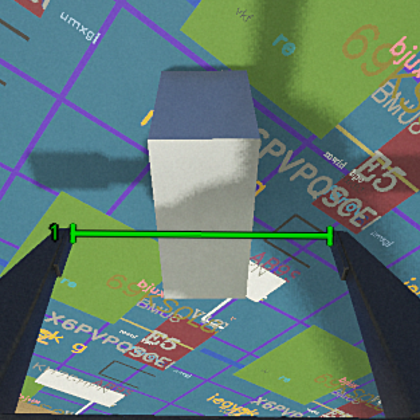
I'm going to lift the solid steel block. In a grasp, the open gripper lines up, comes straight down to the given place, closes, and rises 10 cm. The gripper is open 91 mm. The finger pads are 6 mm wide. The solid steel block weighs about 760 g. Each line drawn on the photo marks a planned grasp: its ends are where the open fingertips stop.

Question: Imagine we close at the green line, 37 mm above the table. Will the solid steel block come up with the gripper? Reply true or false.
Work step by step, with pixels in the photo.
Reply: Open fingertips: (72, 233) and (330, 235)
Way in: clear.
The fingers overlap it by 9 mm from their tips.
Width at the pads: 29 mm
Once gripped, the pads press on it head-on.
Weight: about 760 g
Center of mass: (204, 187), 10 mm horizontally from the middle of where it's gripped
The pads can hold that.
Answer: true
